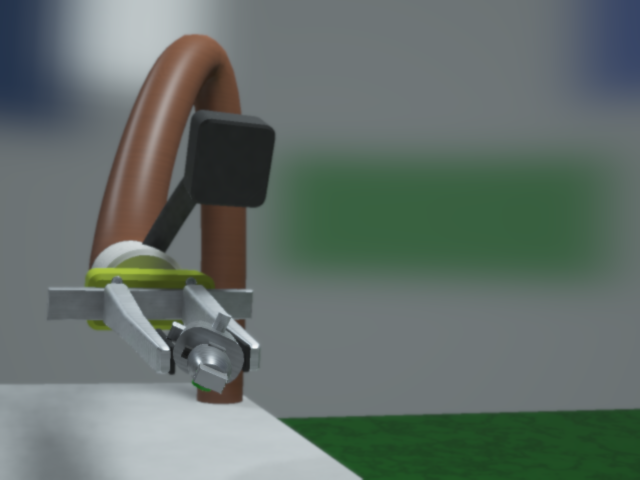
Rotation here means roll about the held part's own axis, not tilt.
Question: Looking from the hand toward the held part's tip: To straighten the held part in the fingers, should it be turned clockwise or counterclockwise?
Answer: Clockwise
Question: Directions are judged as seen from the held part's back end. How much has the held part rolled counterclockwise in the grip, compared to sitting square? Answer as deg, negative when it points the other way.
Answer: 23
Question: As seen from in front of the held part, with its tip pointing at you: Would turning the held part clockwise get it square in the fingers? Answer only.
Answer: No
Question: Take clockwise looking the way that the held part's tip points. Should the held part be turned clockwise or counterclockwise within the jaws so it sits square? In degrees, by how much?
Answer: Clockwise, 23°
